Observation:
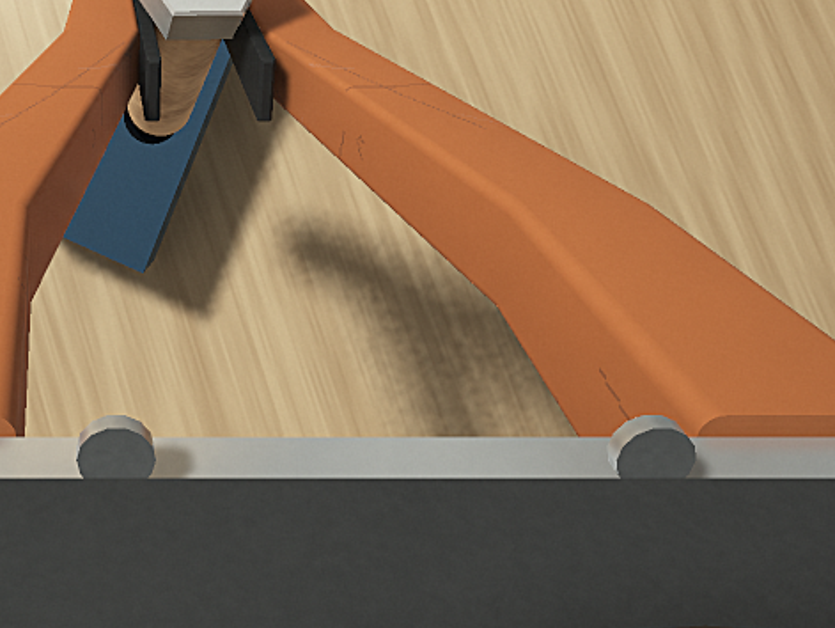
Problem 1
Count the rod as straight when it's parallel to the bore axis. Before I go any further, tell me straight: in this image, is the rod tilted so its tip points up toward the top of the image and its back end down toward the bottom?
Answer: No
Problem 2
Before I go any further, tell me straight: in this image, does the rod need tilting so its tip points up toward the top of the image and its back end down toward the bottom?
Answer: Yes
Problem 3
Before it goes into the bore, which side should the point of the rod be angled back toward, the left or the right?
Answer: It should be angled back toward the right.
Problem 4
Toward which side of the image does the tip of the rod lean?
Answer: Left
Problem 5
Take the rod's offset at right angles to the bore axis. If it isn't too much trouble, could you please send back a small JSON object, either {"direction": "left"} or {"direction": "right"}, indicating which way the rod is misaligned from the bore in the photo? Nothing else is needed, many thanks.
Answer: {"direction": "right"}
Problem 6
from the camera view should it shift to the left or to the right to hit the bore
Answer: to the left
